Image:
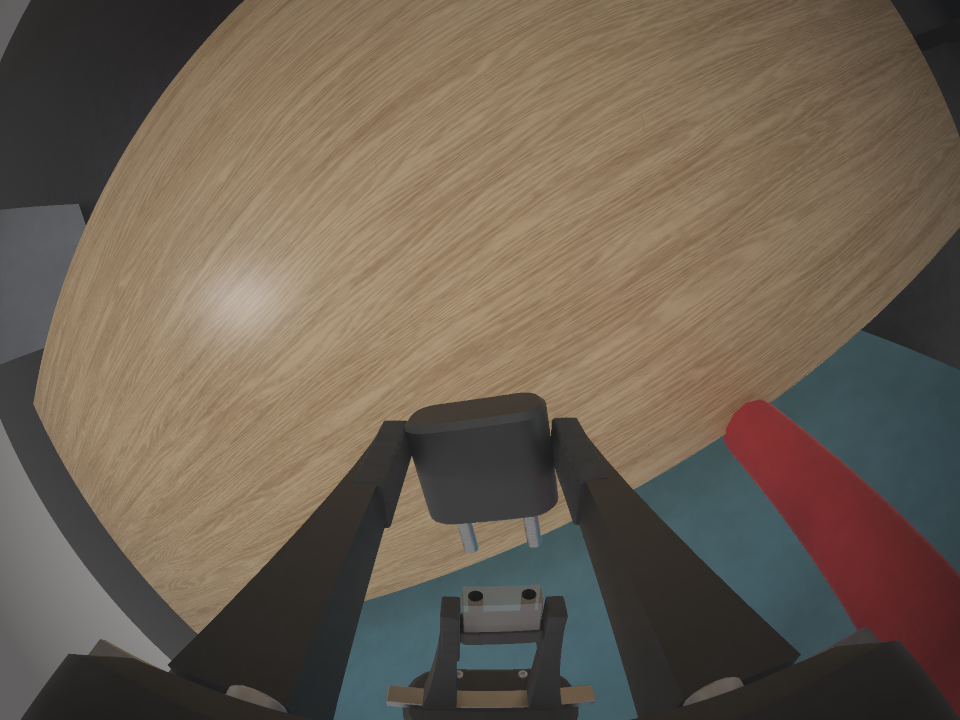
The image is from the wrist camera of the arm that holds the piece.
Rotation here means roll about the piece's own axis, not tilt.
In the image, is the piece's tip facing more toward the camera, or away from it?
Away

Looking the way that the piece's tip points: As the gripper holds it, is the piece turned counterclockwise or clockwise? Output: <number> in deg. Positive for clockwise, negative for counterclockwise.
6

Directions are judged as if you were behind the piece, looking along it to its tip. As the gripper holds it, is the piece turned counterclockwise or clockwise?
Clockwise

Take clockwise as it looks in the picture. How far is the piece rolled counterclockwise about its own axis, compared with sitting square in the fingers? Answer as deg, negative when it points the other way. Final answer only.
-6

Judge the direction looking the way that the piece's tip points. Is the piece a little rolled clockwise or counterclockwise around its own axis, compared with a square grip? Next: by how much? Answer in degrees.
Clockwise, 6 deg
